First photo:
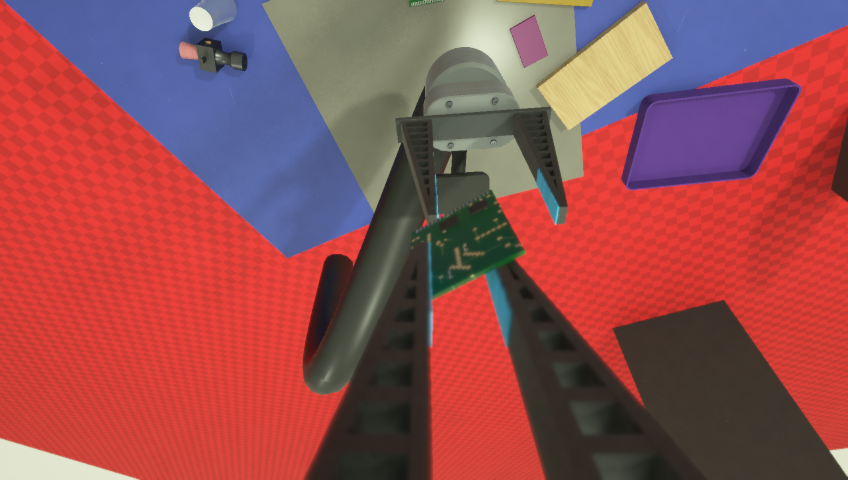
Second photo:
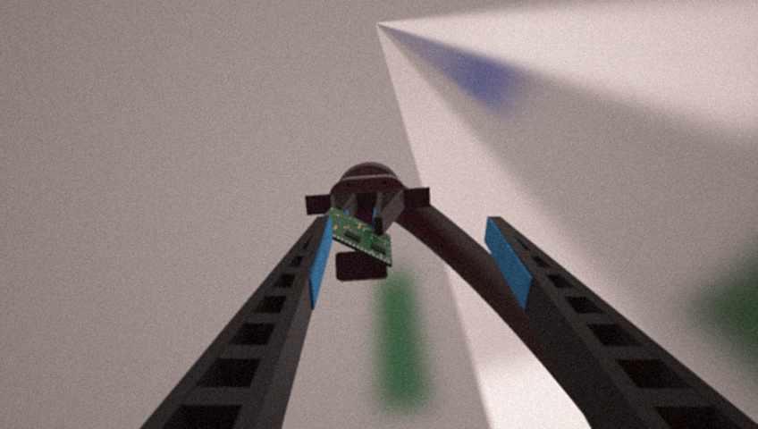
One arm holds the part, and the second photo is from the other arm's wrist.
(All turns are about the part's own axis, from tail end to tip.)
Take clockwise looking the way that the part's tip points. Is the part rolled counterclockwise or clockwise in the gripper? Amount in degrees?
31 degrees counterclockwise
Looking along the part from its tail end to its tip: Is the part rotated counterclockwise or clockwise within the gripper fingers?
counterclockwise
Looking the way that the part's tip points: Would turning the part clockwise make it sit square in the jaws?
yes
